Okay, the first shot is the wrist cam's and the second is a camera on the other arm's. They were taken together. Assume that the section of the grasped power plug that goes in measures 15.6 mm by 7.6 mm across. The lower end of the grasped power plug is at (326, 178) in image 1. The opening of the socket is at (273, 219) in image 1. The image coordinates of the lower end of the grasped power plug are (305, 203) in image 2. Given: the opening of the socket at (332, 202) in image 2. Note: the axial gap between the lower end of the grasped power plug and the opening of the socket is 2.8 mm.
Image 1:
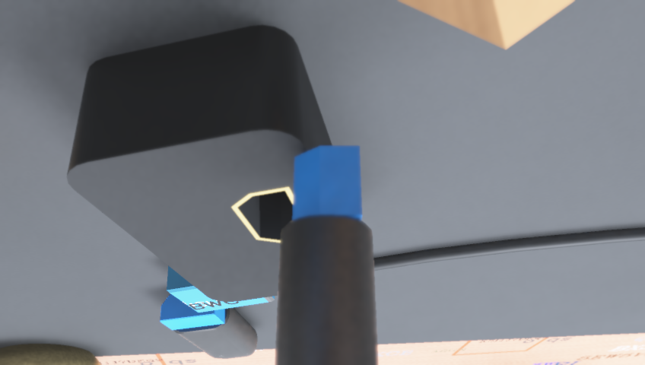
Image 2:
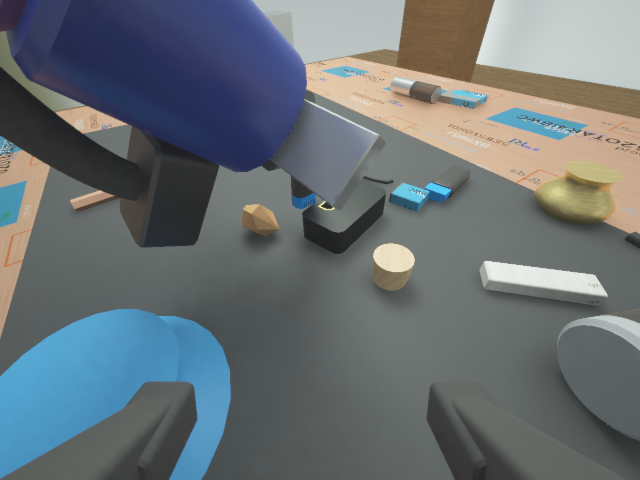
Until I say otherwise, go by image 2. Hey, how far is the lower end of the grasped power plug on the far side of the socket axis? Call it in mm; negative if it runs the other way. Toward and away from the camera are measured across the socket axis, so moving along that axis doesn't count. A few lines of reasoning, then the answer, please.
Image 2: tip at (305, 203), socket at (332, 202)
Image 1: tip at (326, 178), socket at (273, 219)
Let g be the gap along the axis, d the offset away from image 2's camera, and s the offset to the right in image 2
s ≈ -17.2 mm
In image 2 it looks -0.2 mm out along the axis: 0.82 g + 0.57 d + 0.03 s = -0.2
In image 1 it looks 6.9 mm across the axis (right is positive): 0.82 d - 0.57 s = 6.9
Solving: g = 2.8 mm, d = -3.5 mm
Final answer: -3.5

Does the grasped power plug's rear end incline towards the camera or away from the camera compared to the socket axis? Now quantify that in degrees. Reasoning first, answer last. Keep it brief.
Tip at (305, 203)
10 mm back along its center line: (305, 190)
If it were straight, that would be at (304, 189)
The difference has a component of 0.5 px towards the camera
At about 0.89 px/mm, that's 0.5 / 0.89 = 0.6 mm
Its rear end leans asin(0.6 / 10) = 3° that way, so its tip points away from the camera
Final answer: Towards, 3°

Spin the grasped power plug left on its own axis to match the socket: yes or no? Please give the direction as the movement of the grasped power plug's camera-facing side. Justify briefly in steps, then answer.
Across its tip, its midline runs from (295, 207) to (315, 198)
Matched to the socket, that would run from (297, 209) to (313, 197)
So it's rolled about 11° left
Final answer: No

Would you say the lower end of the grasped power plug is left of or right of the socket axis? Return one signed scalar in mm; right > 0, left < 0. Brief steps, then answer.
Tip at (305, 203), socket at (332, 202)
Gap along the axis ≈ 2.8 mm
Pushed straight in, it lands at (305, 206)
Its miss has a component of 26.7 px left
Scale that way ≈ 1.55 px/mm
Offset = 26.7 / 1.55 = 17.2 mm
Final answer: -17.2

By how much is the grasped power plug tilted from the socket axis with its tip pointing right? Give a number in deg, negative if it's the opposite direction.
-4

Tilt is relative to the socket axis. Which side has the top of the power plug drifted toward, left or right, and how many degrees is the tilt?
Right, 4°
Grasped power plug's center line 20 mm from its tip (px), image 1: (326, 336)
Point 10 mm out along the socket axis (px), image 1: (276, 280)
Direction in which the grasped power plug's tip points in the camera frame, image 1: [0.00, -0.87, 0.50]
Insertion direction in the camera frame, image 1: [-0.08, -0.86, 0.51]
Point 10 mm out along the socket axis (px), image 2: (332, 189)
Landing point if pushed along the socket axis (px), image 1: (324, 160)

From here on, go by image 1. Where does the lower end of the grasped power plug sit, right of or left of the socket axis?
Right

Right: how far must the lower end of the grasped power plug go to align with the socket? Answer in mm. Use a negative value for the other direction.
-7.7
